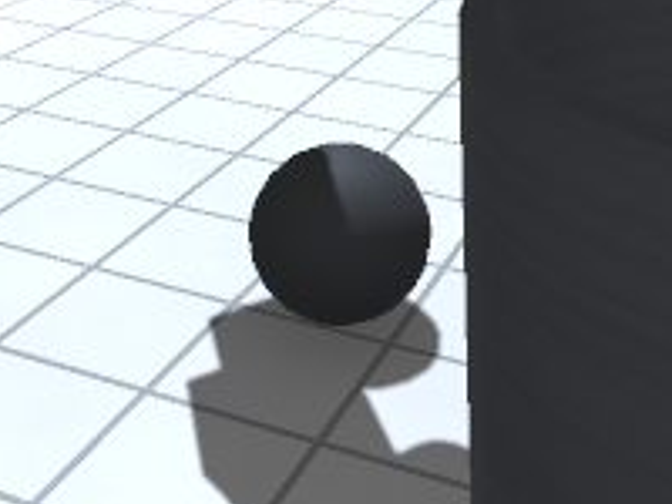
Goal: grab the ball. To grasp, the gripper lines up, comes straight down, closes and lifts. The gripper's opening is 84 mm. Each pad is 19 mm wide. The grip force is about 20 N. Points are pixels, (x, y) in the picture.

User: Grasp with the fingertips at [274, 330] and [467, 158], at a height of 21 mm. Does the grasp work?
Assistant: Yes.
